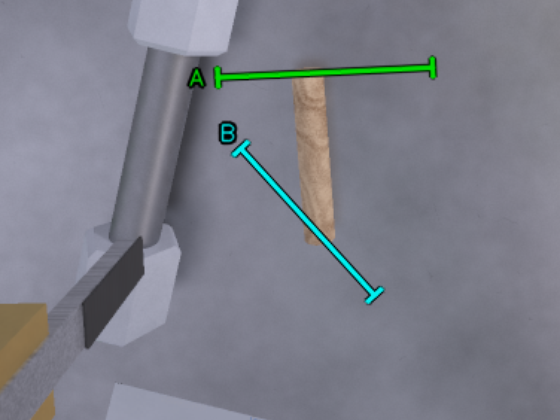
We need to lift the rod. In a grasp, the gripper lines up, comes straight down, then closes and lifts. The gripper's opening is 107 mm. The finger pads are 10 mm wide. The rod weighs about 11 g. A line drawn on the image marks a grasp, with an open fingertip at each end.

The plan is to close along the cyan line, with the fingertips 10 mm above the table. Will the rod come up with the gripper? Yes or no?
No
